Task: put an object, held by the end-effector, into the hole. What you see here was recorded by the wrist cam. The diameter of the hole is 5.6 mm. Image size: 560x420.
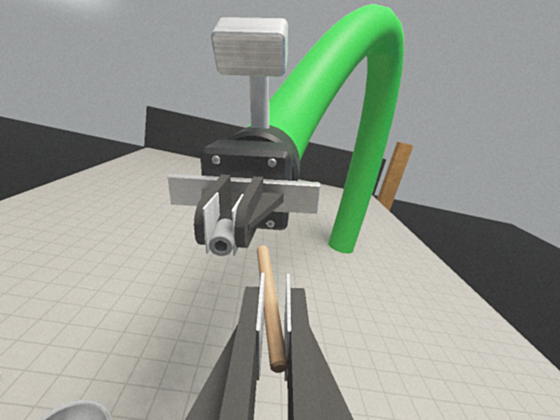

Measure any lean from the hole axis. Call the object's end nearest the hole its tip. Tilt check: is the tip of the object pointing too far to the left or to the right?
left
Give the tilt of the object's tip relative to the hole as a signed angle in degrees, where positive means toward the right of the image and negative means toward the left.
-6°
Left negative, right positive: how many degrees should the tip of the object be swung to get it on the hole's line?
6°
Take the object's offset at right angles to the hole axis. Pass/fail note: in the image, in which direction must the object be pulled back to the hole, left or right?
Left
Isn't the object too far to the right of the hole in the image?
Yes
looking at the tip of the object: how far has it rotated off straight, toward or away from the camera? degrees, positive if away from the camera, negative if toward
-4°
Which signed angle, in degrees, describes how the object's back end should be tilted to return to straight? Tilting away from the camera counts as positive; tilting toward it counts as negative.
-4°
